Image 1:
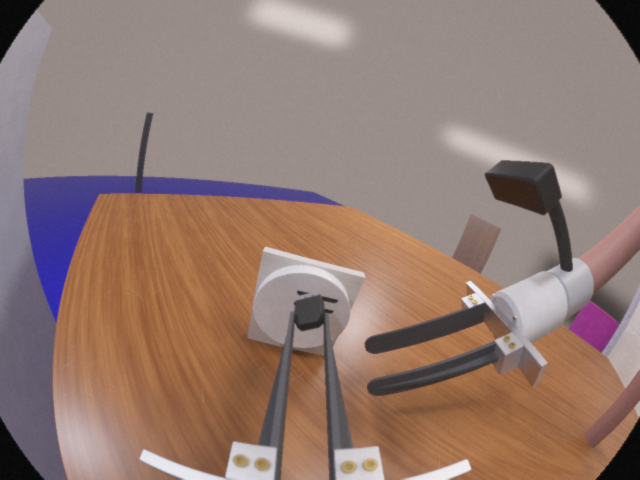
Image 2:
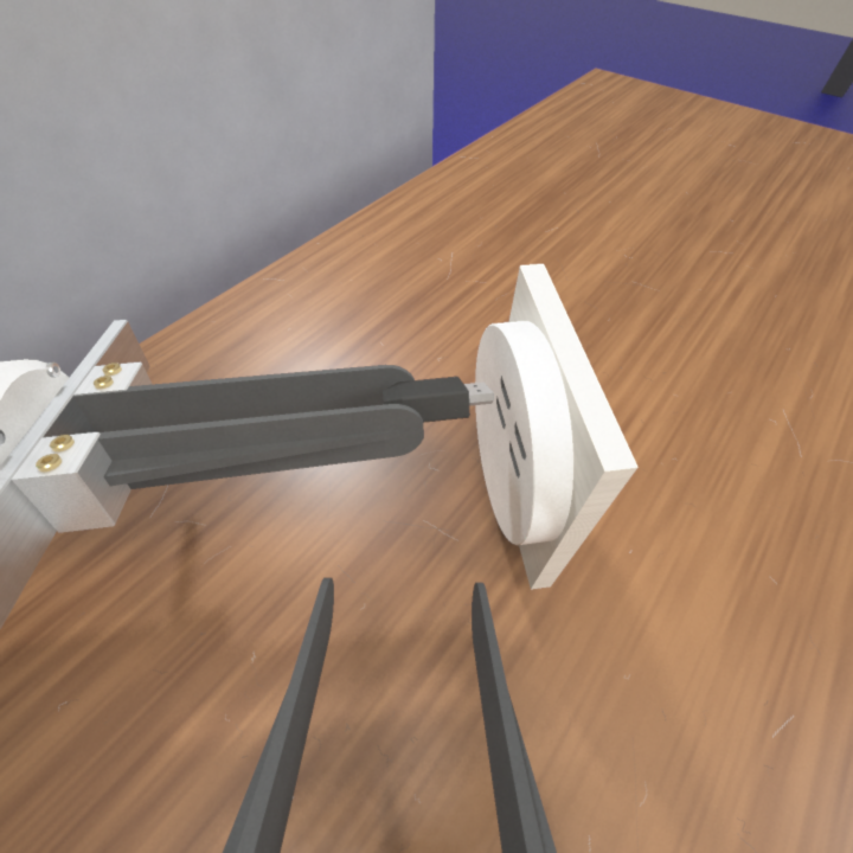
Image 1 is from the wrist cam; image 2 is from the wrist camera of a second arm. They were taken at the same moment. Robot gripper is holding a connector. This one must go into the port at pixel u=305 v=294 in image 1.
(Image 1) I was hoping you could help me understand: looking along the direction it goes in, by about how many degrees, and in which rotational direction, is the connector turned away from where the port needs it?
34° counterclockwise

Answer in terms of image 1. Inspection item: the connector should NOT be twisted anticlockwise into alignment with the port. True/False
True

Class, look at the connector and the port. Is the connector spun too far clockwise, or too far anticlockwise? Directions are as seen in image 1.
anticlockwise

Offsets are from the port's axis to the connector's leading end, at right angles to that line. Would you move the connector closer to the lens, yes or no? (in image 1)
No

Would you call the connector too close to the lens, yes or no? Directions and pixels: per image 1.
Yes

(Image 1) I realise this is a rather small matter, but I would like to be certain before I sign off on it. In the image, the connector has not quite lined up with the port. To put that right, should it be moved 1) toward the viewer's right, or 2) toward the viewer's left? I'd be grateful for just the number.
2

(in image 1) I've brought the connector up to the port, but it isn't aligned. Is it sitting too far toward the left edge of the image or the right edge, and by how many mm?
The right edge, 4.0 mm
